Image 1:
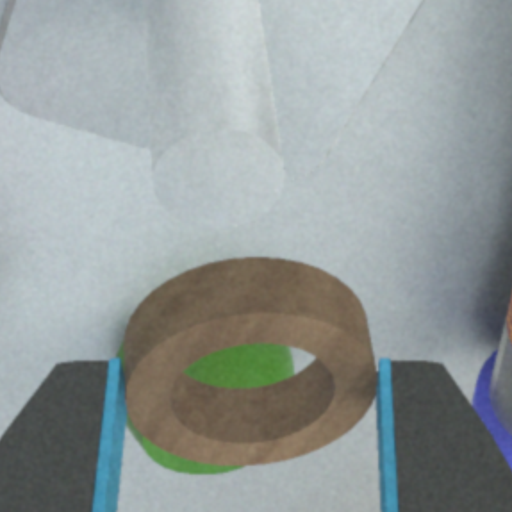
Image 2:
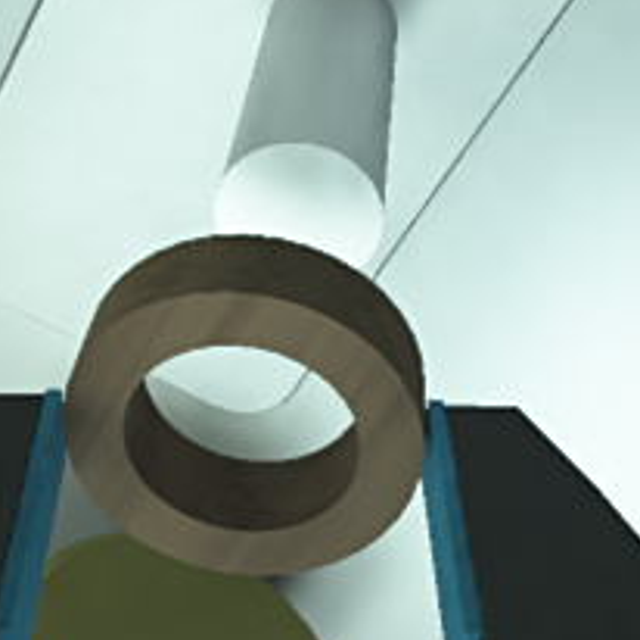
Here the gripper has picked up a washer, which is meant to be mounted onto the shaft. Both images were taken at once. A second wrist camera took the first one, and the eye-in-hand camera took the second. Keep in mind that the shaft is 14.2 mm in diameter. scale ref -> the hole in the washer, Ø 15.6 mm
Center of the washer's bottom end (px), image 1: (246, 339)
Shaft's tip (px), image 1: (219, 181)
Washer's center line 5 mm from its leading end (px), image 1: (251, 380)
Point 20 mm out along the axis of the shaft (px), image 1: (234, 323)
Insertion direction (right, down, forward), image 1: [-0.11, -0.82, 0.56]
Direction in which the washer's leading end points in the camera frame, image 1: [-0.11, -0.82, 0.56]
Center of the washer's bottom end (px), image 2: (253, 375)
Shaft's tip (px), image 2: (298, 217)
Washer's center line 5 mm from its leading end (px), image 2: (244, 423)
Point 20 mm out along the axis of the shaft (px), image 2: (271, 368)
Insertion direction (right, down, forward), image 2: [0.11, -0.48, 0.87]
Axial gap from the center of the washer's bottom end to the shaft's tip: 21.7 mm
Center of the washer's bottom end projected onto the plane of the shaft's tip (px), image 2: (286, 209)
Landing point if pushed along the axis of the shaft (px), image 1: (229, 184)
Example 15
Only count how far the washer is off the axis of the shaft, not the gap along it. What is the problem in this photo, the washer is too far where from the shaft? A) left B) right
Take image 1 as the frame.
B
